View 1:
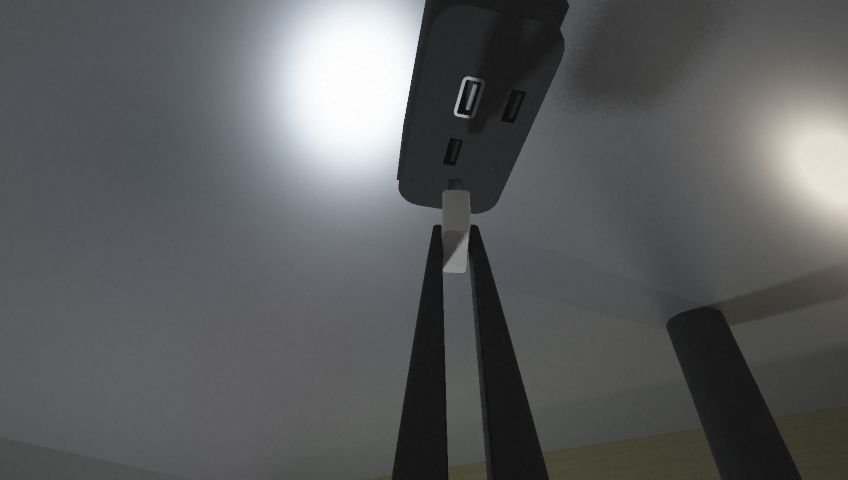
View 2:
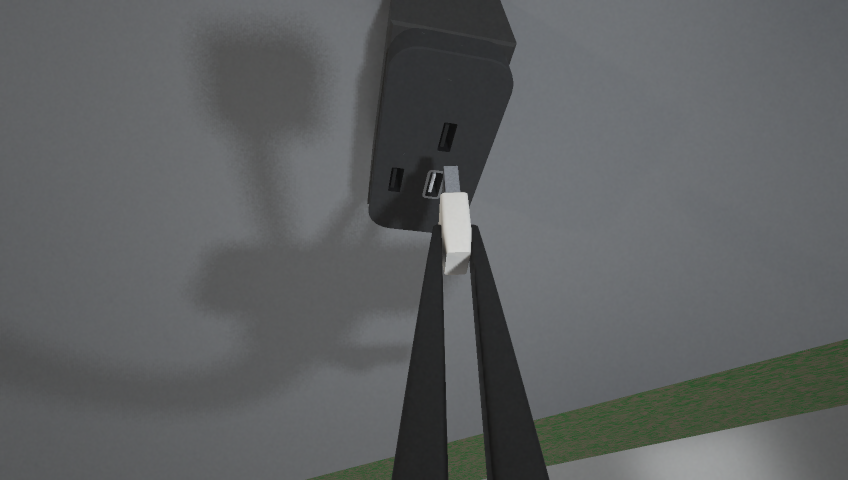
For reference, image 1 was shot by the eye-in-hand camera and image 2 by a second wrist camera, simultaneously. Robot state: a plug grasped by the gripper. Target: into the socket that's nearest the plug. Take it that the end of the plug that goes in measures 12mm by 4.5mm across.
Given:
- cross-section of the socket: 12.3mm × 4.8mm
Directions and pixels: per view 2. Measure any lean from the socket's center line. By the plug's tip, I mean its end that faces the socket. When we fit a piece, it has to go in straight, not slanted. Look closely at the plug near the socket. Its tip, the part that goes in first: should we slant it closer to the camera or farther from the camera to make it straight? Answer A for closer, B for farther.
B
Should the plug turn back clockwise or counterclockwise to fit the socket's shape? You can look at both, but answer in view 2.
clockwise
